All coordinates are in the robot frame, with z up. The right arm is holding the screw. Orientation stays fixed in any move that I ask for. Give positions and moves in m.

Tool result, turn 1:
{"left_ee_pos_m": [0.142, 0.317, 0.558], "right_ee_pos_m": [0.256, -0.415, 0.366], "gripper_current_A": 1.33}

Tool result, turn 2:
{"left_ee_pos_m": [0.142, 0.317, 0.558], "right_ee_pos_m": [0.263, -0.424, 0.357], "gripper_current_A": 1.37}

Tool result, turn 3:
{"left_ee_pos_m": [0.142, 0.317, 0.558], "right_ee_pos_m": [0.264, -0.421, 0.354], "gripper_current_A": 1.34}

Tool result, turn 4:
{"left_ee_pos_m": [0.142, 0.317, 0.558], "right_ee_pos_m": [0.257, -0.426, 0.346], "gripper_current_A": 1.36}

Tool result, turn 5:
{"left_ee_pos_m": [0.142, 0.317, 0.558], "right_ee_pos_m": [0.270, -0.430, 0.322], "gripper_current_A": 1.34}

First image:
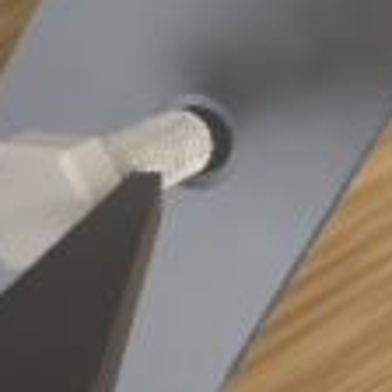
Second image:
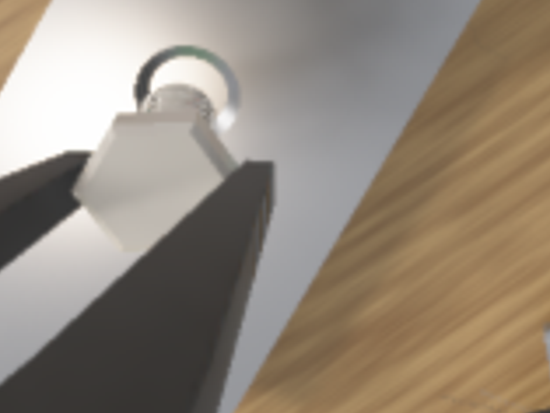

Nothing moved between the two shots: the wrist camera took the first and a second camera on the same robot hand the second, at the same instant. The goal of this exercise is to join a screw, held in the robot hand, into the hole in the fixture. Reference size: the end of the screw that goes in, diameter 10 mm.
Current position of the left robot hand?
[0.142, 0.317, 0.558]
